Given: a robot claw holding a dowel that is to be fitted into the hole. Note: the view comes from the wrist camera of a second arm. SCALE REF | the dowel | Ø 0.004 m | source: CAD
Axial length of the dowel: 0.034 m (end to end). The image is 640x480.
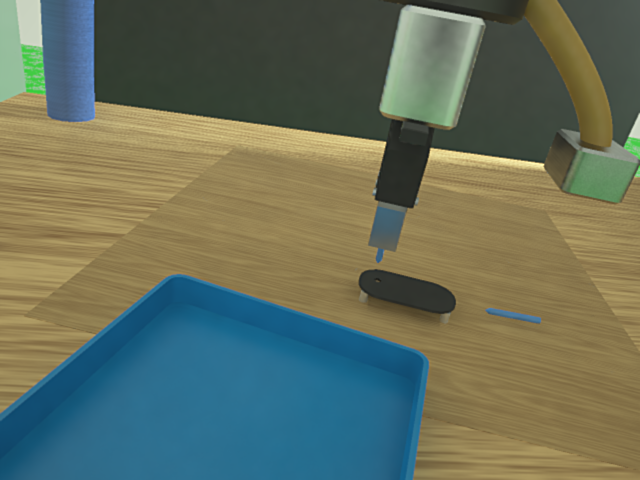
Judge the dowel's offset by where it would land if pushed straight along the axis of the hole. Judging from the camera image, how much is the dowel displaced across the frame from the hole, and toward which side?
2.6 mm toward the left
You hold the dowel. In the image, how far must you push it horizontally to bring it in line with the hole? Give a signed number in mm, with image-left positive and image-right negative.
-2.6 mm
